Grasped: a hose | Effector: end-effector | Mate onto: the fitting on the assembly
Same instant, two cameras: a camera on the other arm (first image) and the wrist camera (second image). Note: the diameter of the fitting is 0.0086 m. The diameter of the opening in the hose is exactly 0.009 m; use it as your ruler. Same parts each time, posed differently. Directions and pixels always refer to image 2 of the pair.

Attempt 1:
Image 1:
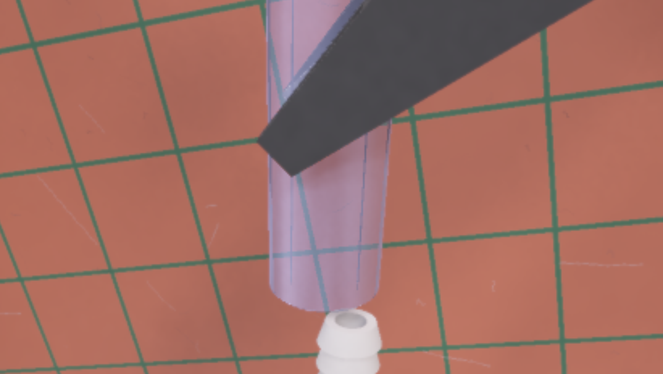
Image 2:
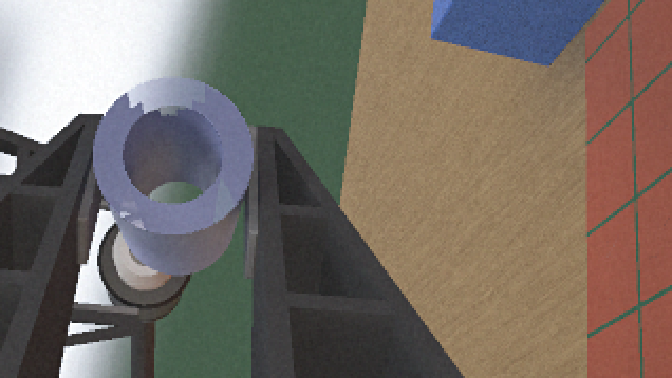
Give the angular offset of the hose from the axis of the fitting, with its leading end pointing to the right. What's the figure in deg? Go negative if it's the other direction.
3

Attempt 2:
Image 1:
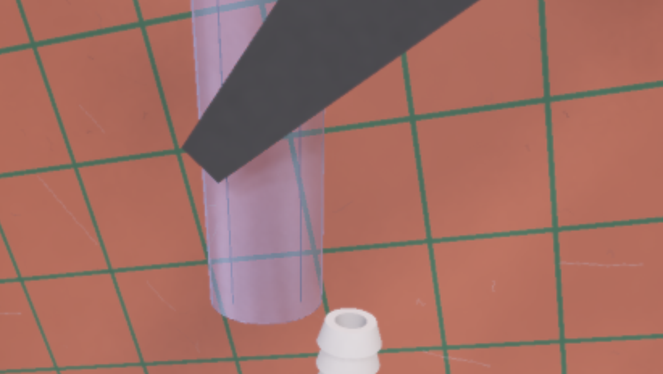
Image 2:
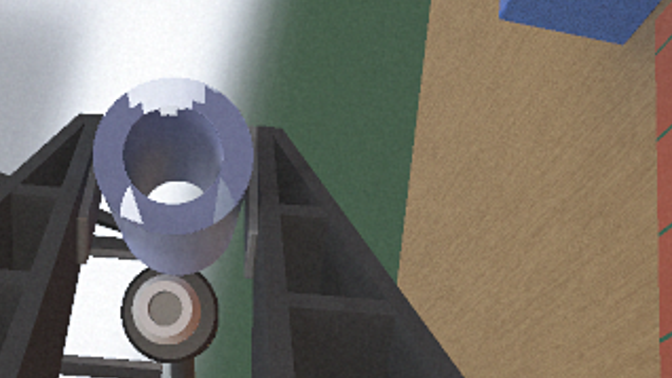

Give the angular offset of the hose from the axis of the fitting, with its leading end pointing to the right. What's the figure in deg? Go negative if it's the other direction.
-1
